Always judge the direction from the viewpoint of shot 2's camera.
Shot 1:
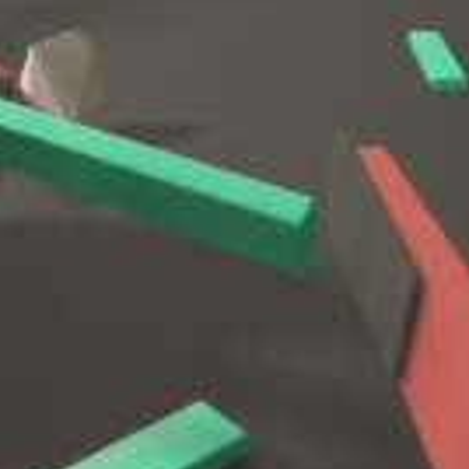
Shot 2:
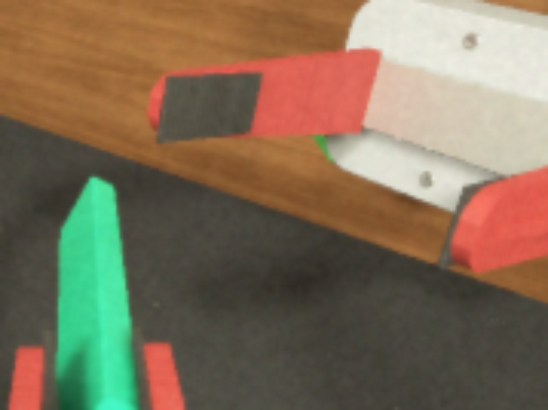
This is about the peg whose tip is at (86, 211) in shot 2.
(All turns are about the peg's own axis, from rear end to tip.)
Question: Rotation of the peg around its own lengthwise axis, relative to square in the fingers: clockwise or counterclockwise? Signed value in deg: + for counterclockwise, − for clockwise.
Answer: -30

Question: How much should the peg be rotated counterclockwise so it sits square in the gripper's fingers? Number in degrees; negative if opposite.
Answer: 30
